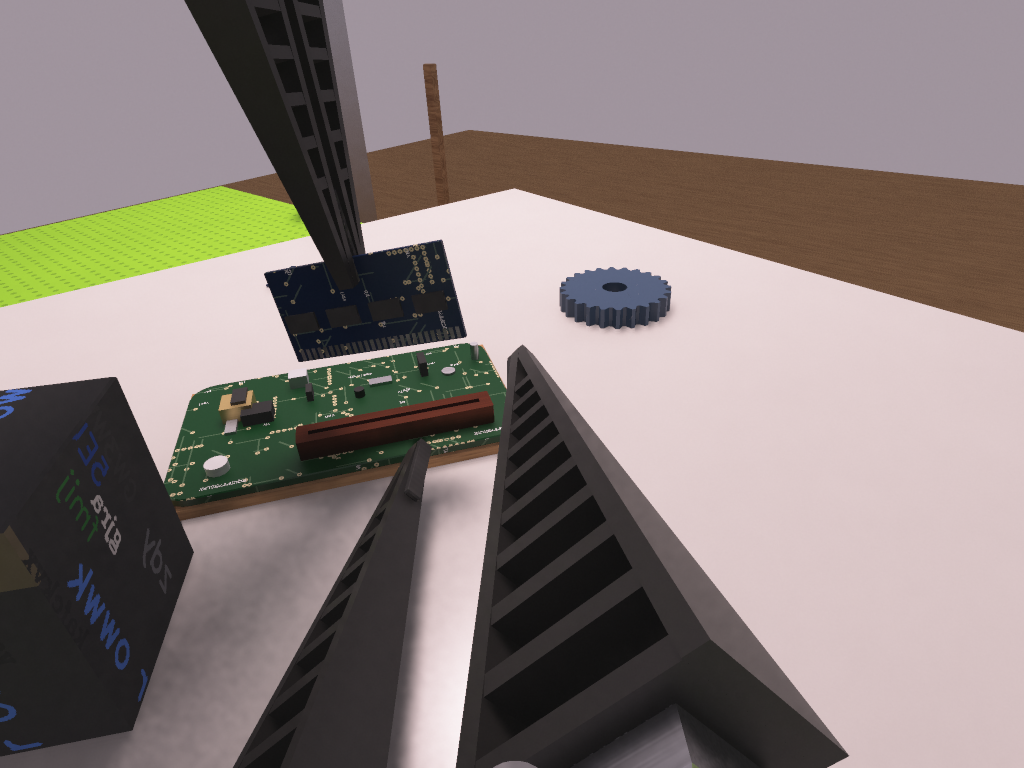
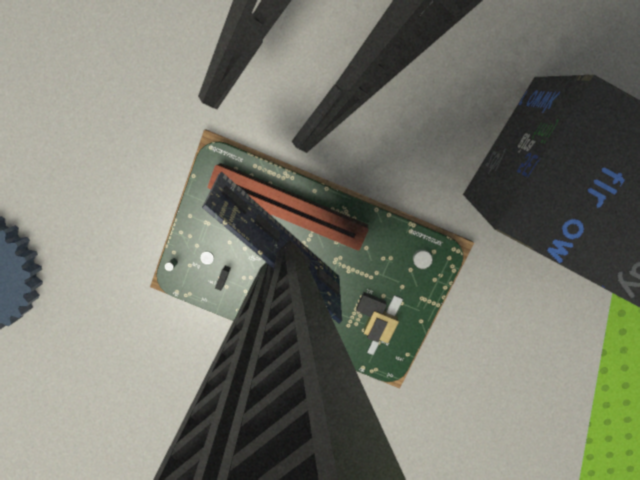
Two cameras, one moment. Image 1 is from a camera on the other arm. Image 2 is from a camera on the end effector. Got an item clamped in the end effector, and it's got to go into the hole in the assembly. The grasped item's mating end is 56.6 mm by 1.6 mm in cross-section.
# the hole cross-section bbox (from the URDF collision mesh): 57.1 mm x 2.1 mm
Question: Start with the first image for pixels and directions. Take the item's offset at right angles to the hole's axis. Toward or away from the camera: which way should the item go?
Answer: Toward the camera
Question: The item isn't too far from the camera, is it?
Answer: Yes, it is.
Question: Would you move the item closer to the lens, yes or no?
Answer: Yes
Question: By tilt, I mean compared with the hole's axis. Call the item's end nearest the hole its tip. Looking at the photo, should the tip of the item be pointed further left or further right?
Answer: It should be pointed further left.
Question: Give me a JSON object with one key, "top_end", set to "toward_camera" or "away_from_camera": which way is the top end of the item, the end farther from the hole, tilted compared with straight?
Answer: {"top_end": "away_from_camera"}
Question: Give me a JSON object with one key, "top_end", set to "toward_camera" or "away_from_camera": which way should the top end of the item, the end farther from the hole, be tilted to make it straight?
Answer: {"top_end": "toward_camera"}
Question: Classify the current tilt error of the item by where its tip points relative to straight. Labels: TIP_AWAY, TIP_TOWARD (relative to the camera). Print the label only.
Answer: TIP_TOWARD
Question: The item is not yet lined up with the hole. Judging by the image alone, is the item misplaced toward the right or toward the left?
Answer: Toward the left
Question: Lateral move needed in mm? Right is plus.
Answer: 1.2 mm
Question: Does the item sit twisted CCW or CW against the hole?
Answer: It sits twisted 23.0° CW.
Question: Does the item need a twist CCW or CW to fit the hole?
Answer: It needs a 23.0° twist CCW.
